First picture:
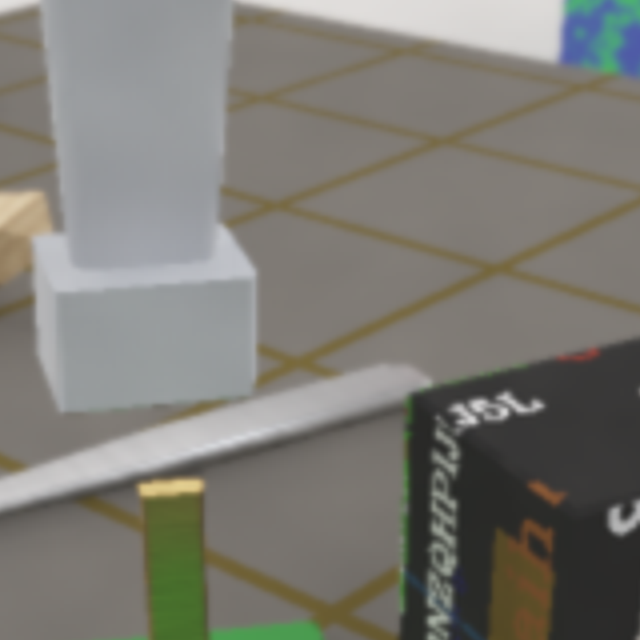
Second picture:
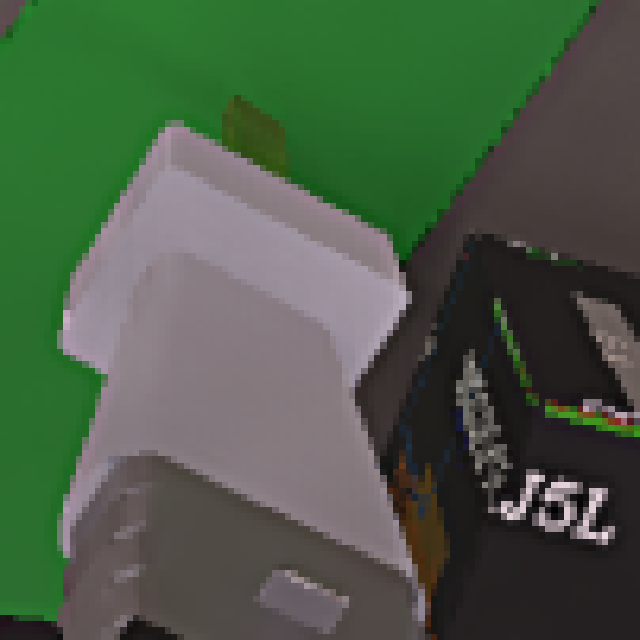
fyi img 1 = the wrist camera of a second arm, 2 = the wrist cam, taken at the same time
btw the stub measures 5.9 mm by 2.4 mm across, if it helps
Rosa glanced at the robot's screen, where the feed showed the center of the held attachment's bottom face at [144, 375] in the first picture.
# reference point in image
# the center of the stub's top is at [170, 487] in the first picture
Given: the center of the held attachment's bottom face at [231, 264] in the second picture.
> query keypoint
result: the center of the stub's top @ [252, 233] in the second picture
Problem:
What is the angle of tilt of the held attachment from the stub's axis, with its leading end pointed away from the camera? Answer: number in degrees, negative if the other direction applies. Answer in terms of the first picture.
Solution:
0
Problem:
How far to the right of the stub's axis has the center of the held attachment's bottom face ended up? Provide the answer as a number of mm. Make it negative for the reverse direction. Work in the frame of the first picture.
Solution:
-1.8
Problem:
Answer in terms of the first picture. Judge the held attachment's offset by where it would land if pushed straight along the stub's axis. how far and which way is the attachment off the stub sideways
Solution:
1.8 mm left
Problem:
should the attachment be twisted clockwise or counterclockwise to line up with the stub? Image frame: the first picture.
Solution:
clockwise
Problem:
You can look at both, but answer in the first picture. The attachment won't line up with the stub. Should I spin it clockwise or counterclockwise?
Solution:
Spin it 6° clockwise.
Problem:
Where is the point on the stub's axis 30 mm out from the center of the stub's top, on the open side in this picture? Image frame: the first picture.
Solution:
[153, 169]
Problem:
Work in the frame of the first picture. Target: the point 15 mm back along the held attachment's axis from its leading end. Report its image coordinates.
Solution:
[141, 211]
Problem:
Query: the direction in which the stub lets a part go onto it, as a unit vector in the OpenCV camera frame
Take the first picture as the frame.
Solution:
[0.03, 0.84, 0.55]
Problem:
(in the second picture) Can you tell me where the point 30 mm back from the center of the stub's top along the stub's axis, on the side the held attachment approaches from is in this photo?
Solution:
[249, 378]
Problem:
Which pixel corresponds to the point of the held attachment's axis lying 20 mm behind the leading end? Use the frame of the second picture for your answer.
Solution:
[235, 375]
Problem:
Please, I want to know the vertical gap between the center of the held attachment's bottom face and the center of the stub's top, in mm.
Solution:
11.4
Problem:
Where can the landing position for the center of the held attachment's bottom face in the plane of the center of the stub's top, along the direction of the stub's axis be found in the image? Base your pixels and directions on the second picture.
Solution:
[233, 218]
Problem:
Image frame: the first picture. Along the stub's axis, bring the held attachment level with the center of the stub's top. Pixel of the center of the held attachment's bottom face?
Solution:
[151, 488]
